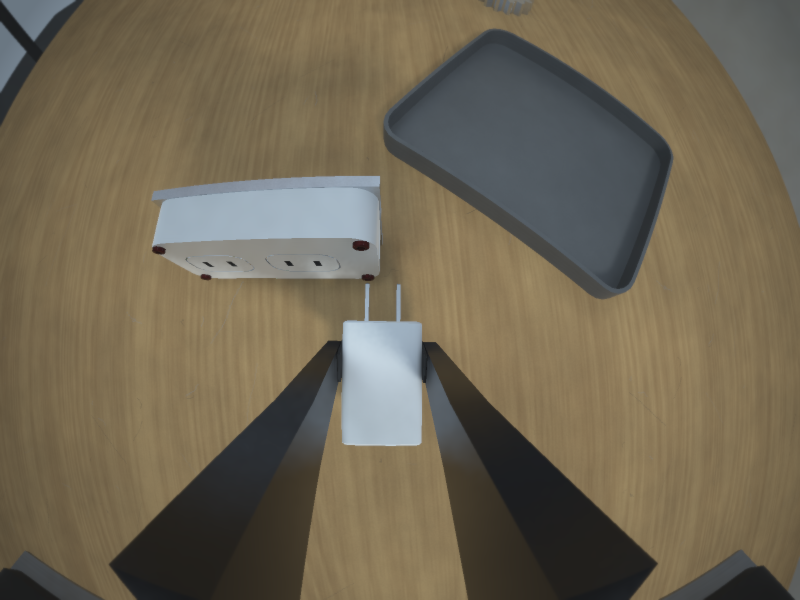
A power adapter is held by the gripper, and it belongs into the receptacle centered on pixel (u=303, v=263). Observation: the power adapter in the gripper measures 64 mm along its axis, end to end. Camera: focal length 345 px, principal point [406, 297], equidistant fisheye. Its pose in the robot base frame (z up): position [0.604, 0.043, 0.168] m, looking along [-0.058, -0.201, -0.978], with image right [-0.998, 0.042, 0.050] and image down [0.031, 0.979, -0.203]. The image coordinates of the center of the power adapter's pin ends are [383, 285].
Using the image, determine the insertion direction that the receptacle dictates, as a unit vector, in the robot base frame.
[-0.04, -1.00, 0.00]

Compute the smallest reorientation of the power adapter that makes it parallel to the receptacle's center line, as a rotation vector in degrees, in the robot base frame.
[0, 0, 0]

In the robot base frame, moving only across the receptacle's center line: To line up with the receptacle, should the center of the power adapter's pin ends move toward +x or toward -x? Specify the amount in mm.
34 mm +x

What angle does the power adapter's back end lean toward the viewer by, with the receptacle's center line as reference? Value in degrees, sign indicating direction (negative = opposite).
0

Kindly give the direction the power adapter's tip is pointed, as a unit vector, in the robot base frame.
[-0.04, -1.00, 0.00]

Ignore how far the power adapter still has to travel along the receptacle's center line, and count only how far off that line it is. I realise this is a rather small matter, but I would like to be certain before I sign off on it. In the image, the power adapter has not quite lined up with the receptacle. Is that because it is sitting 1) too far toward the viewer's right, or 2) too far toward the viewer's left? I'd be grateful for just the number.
1

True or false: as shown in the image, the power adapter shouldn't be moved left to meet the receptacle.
False
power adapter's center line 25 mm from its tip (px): [382, 345]
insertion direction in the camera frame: [0.00, -0.98, 0.20]
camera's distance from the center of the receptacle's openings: 14.8 cm
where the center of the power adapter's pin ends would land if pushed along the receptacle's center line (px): [383, 265]
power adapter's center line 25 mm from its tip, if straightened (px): [382, 345]
